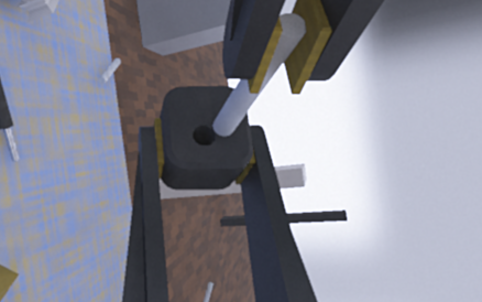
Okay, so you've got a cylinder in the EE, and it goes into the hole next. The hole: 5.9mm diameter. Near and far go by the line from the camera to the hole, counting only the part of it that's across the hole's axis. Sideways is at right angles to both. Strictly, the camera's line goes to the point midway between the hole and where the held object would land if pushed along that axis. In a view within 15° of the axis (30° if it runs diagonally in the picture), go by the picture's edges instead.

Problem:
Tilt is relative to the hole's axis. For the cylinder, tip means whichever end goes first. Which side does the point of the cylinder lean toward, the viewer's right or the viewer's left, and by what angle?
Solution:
The viewer's left, 3°
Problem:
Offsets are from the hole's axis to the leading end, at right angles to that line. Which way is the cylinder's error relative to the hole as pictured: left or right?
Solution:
Right
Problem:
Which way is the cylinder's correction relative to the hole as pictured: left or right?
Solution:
Left
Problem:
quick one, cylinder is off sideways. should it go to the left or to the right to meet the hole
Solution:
to the left
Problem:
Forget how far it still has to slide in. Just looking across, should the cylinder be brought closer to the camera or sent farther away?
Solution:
closer
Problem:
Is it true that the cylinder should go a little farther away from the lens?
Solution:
No
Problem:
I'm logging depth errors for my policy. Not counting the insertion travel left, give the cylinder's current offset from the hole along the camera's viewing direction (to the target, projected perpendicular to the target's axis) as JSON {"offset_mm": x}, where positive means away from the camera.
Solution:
{"offset_mm": 4.2}
